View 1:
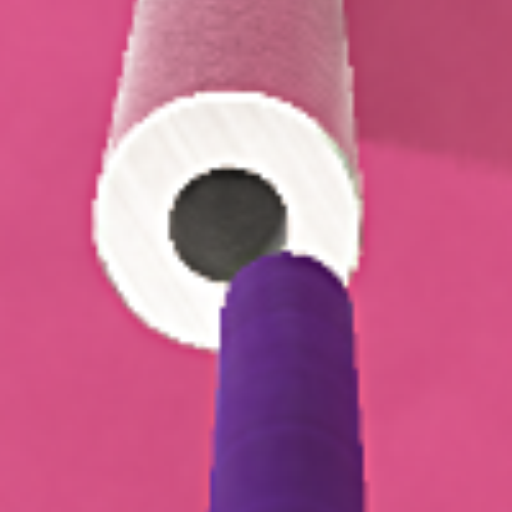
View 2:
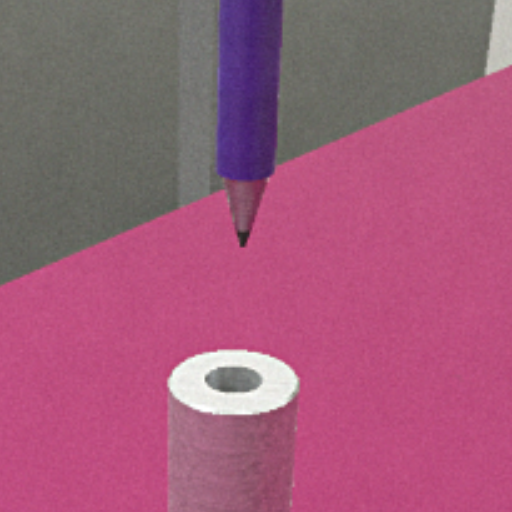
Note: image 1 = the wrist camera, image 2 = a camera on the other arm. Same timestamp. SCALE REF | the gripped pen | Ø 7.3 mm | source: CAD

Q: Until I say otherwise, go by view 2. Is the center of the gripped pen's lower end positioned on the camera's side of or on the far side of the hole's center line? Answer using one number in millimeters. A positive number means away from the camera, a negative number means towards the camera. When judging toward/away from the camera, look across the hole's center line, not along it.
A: +4
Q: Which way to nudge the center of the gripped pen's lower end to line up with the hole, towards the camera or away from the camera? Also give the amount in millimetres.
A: 4 mm towards
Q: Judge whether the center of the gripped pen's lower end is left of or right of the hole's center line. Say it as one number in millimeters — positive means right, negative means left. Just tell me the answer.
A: +1
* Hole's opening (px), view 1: (229, 226)
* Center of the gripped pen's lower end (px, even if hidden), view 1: (286, 263)
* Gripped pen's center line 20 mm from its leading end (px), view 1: (287, 375)
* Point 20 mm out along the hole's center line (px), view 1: (223, 322)
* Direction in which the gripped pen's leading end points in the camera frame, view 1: [0.01, -0.38, 0.92]
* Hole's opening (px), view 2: (233, 379)
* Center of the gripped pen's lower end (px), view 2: (242, 246)
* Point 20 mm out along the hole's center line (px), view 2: (238, 235)
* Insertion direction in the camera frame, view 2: [0.02, 0.81, 0.59]
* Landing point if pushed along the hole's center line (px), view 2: (238, 363)
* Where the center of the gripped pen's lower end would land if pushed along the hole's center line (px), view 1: (286, 187)
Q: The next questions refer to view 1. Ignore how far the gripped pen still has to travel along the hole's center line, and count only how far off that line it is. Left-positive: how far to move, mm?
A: 4 mm
